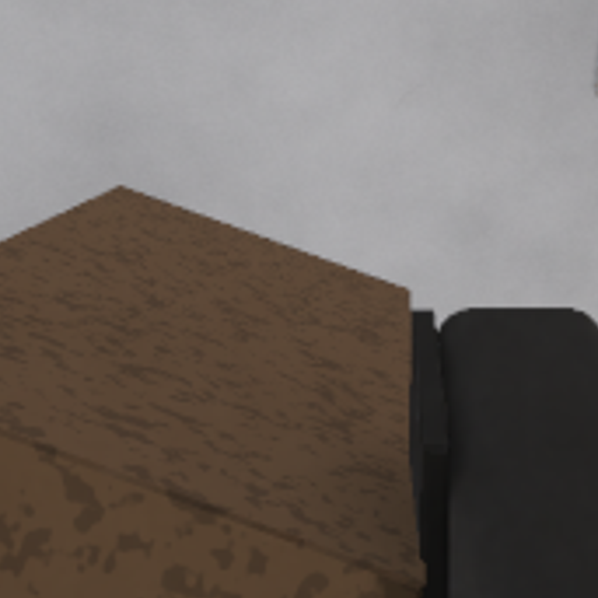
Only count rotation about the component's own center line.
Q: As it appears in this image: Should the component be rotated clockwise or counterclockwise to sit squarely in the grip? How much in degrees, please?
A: 19 deg counterclockwise
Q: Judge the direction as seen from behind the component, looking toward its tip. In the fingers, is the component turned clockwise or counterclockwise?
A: clockwise
